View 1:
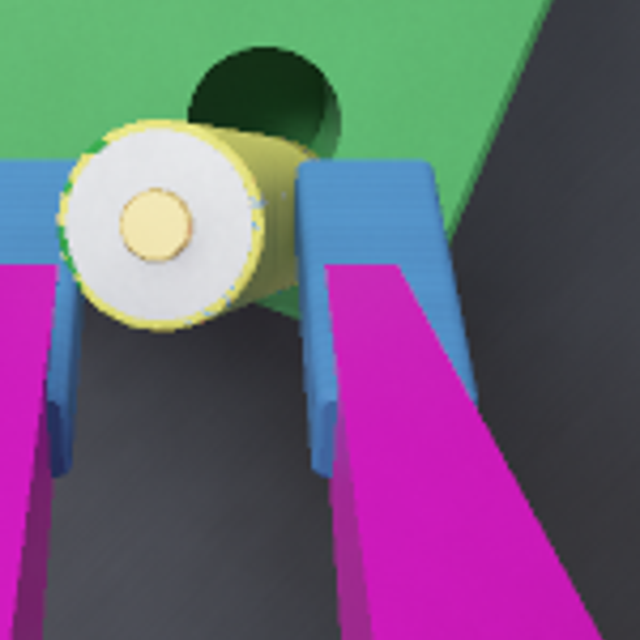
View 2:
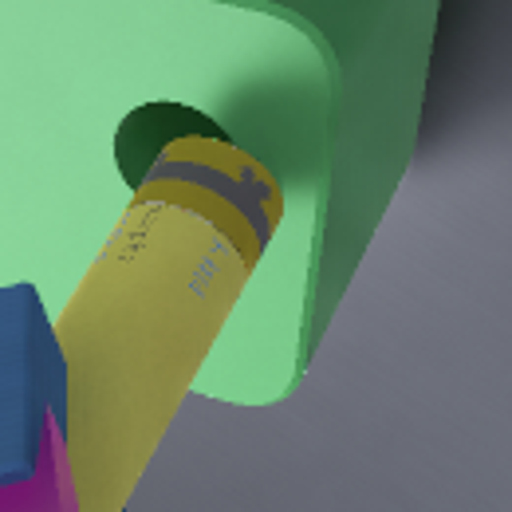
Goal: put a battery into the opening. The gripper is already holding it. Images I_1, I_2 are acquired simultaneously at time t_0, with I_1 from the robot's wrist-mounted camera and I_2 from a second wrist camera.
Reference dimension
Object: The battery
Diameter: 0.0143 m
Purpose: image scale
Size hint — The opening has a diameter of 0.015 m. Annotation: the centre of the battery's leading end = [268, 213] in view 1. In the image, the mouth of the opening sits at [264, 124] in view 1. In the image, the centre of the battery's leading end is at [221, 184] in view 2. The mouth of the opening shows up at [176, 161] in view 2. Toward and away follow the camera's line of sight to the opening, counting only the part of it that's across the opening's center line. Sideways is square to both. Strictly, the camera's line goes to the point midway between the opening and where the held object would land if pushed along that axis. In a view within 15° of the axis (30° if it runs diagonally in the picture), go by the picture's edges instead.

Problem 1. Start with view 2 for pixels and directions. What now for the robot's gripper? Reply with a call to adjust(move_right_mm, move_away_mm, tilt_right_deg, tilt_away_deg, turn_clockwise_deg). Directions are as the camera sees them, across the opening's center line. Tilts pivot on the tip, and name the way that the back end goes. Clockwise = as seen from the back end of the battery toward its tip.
adjust(-5.4, 5.7, -2, -13, 0)
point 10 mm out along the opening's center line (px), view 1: [268, 136]
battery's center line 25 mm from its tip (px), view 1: [222, 218]
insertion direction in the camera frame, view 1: [0.00, -0.17, 0.98]
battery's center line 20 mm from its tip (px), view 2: [138, 326]
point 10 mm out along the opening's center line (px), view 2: [142, 211]
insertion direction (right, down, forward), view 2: [0.41, -0.57, 0.71]
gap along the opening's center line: 0.0061 m
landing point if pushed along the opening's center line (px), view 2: [241, 153]
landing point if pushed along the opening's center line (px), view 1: [266, 203]
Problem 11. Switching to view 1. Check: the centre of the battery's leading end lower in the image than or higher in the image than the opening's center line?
lower
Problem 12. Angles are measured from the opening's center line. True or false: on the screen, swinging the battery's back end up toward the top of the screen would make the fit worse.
True
